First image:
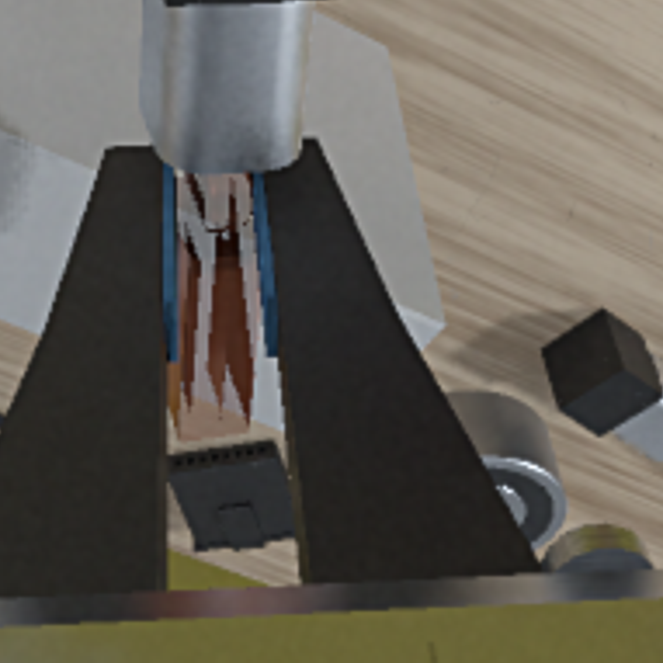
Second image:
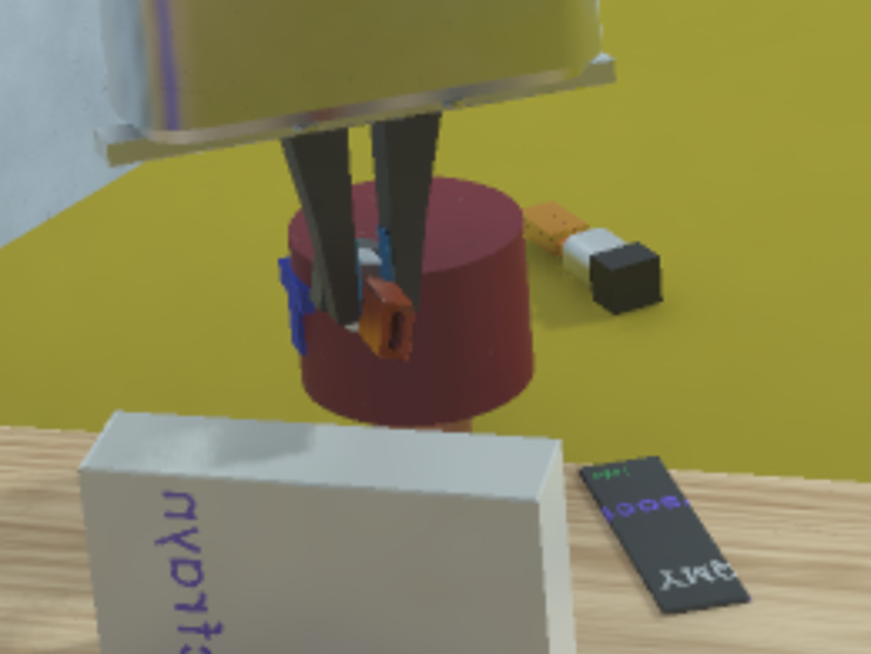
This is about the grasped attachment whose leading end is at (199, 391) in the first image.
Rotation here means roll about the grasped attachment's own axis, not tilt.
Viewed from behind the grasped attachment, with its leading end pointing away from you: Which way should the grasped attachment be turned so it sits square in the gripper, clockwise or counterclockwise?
clockwise

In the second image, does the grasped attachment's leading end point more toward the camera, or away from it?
toward

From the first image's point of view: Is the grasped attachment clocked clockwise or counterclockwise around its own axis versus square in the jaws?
counterclockwise

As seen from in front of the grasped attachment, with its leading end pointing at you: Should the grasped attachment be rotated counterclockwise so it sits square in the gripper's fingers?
yes

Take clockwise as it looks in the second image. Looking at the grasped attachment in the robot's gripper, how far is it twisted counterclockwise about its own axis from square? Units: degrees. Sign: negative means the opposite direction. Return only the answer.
-12
